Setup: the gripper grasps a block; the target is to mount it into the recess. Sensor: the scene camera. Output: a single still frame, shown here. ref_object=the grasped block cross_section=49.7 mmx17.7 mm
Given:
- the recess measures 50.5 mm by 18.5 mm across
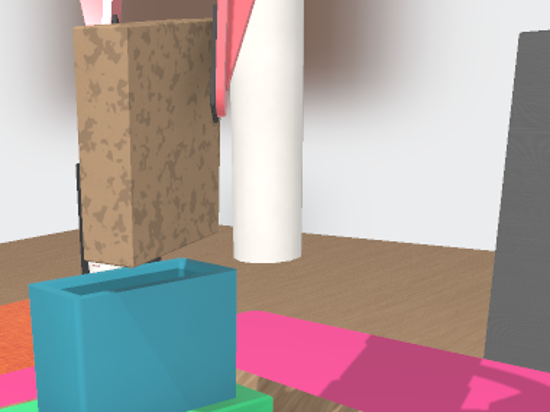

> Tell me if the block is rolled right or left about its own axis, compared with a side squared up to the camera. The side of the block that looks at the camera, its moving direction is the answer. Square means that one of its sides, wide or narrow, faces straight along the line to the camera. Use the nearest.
Left
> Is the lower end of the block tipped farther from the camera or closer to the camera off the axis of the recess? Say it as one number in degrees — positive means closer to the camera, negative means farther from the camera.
-4.4
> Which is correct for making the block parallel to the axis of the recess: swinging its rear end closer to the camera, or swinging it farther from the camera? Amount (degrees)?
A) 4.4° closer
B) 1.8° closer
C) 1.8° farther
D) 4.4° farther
D
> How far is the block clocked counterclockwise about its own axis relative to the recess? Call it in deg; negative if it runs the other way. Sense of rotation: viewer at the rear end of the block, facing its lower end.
21.1
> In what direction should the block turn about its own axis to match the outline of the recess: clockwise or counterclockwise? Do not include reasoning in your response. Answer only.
Clockwise
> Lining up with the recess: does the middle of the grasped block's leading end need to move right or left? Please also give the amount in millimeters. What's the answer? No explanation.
7 mm left
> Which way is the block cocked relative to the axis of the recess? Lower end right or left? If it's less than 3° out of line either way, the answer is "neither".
neither
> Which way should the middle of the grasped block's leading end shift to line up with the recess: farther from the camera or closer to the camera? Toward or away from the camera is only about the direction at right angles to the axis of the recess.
Farther
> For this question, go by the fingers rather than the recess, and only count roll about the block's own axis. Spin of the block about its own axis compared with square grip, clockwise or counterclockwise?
Clockwise
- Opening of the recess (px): (133, 276)
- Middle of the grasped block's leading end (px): (154, 246)
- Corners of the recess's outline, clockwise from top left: (52, 284), (178, 262), (212, 269), (82, 293)
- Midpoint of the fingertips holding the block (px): (162, 117)
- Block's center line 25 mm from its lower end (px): (153, 164)
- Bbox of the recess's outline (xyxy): [52, 262, 212, 293]
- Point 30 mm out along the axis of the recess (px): (130, 182)
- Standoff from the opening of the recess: 11 mm
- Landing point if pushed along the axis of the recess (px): (155, 280)
